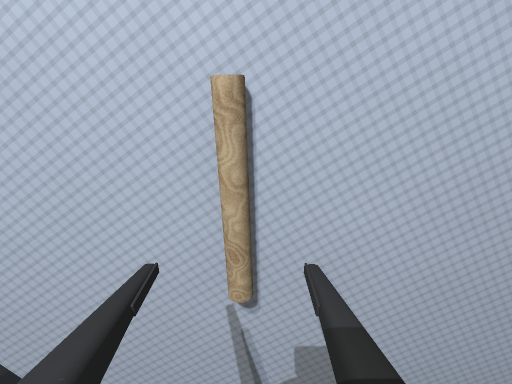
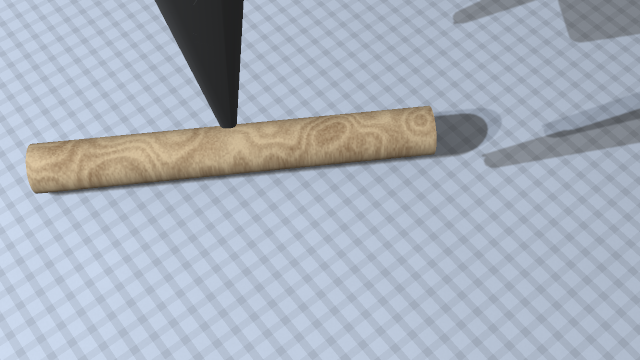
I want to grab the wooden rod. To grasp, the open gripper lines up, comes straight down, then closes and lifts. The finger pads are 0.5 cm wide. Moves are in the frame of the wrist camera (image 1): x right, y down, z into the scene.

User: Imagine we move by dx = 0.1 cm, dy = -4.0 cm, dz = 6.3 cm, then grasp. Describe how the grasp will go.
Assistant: It's held firmly, and lifts cleanly.
